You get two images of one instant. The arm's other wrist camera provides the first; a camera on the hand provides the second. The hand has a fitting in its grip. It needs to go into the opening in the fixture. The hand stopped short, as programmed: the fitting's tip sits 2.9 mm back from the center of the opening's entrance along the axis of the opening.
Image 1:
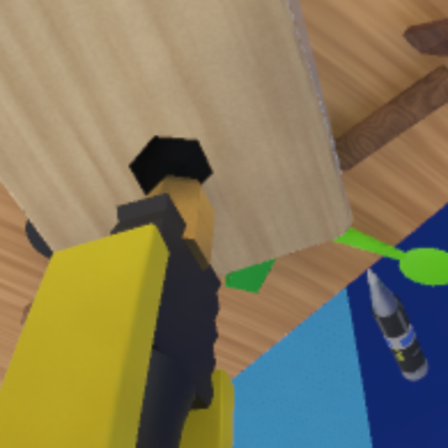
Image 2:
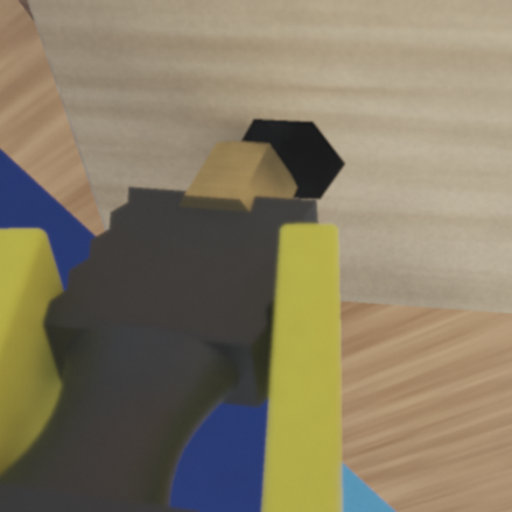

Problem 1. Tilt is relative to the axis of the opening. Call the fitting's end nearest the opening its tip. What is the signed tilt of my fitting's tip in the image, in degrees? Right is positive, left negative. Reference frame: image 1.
8°
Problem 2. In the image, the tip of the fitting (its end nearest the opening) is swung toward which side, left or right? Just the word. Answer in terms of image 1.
right
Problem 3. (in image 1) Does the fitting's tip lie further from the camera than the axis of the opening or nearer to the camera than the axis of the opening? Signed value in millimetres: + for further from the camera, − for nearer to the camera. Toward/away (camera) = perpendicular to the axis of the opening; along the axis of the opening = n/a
4
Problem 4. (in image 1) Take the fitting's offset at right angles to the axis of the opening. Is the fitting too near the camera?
No
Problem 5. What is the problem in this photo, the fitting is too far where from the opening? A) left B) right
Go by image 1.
B
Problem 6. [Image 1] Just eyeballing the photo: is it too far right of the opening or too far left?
It's too far right.
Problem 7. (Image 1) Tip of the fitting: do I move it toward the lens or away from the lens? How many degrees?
Away from the lens, 6°
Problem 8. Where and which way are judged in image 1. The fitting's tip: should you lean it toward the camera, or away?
away
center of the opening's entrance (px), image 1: [171, 169]
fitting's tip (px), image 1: [179, 195]
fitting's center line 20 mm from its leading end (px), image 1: [167, 278]
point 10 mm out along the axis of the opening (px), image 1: [172, 201]
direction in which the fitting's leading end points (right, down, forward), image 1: [0.01, -0.82, 0.58]
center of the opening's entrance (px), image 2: [288, 160]
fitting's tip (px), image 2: [252, 172]
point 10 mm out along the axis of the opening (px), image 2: [274, 210]
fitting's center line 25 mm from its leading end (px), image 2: [194, 283]
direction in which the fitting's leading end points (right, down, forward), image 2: [0.19, -0.61, 0.77]
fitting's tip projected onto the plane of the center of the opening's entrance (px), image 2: [257, 158]
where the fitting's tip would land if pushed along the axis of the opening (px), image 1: [179, 186]
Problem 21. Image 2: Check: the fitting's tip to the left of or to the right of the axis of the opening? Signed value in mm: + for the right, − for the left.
-4
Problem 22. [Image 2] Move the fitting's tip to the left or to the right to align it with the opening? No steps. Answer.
right
